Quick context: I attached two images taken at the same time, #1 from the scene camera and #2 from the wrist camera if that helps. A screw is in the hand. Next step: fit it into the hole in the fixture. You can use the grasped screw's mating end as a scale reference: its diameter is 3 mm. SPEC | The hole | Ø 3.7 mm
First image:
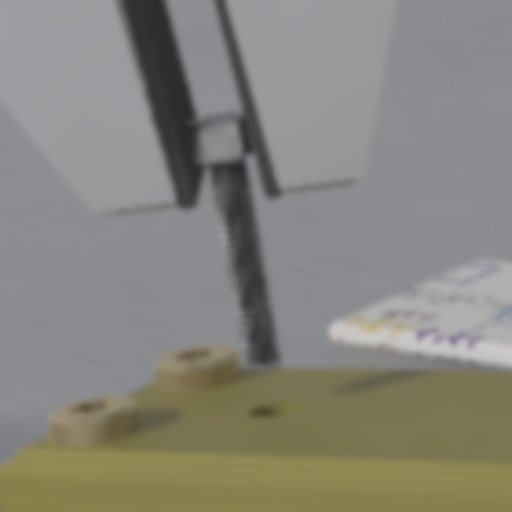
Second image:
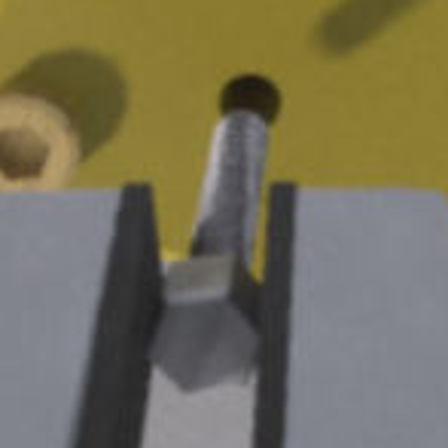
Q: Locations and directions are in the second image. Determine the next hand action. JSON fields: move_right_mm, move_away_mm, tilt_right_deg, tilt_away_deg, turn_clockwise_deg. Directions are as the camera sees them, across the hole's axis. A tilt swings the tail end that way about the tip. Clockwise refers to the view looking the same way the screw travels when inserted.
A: {"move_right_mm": 0.3, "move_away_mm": -0.2, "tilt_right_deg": 2, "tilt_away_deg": 1, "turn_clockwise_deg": 0}
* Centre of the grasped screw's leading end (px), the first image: [262, 365]
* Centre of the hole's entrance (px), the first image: [273, 410]
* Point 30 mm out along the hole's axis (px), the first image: [211, 0]
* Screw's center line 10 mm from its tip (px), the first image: [239, 230]
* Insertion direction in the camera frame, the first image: [0.14, 0.94, 0.31]
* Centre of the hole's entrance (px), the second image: [250, 103]
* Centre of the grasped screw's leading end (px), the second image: [241, 134]
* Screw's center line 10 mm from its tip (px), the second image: [224, 234]
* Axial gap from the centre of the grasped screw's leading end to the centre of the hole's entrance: 0.34 cm
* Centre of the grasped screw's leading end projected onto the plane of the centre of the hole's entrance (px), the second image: [245, 105]
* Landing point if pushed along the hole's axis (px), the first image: [269, 411]
